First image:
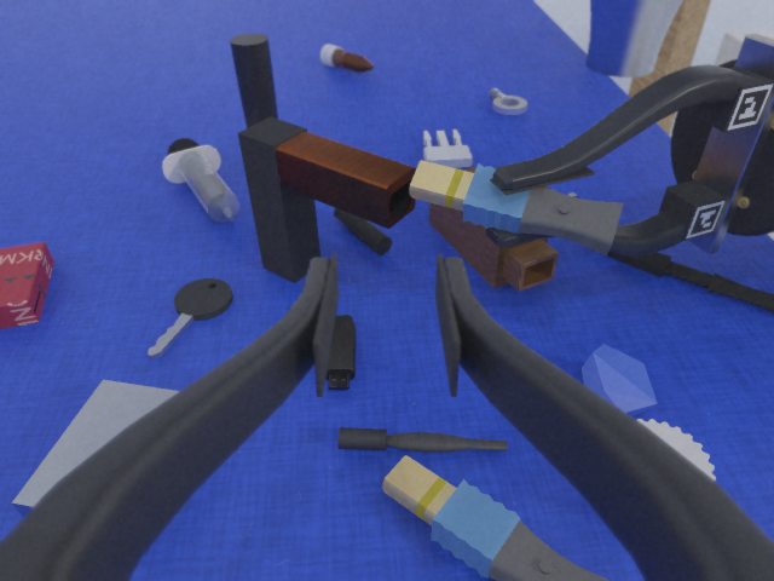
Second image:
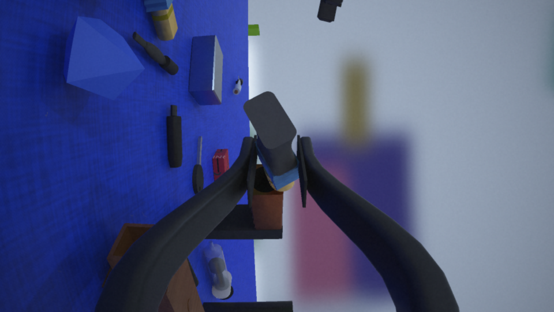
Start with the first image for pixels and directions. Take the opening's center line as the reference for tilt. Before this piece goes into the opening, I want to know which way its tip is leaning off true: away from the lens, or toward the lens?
Toward the lens
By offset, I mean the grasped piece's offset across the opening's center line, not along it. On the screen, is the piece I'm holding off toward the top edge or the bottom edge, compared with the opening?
top
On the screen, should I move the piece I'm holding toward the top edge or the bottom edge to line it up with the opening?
bottom
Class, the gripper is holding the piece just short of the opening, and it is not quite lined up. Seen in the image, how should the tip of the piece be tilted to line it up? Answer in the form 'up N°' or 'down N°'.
up 5°
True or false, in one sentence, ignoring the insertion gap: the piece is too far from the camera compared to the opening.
False, it is not too far from the camera.
